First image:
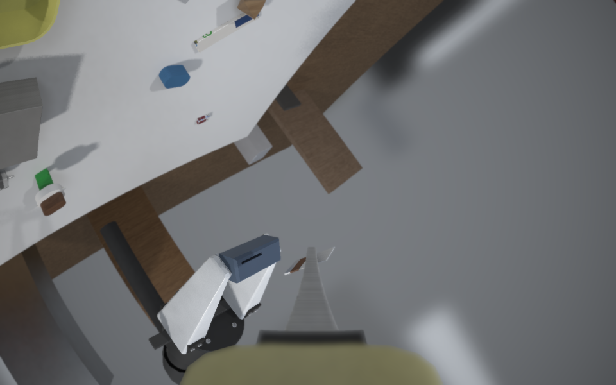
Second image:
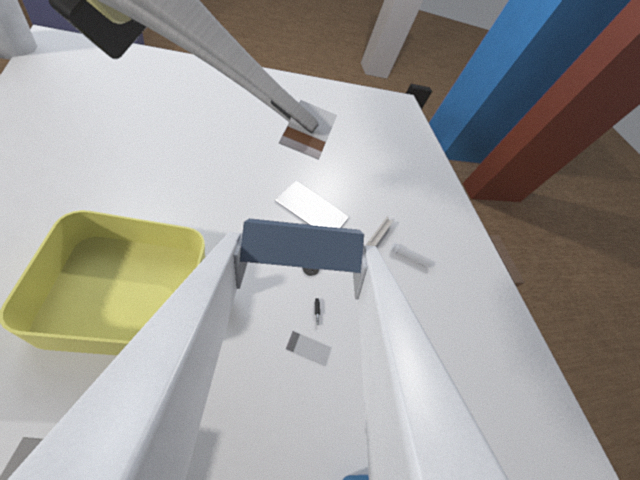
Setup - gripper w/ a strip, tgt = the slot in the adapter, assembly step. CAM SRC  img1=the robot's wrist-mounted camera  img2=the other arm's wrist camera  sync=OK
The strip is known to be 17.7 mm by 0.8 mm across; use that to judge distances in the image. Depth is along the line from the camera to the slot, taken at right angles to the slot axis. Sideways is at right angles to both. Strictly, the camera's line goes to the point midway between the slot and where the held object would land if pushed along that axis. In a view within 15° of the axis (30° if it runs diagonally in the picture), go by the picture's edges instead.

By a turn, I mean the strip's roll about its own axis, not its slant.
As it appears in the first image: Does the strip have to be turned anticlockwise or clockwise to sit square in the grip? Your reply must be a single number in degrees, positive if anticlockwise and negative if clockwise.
-1
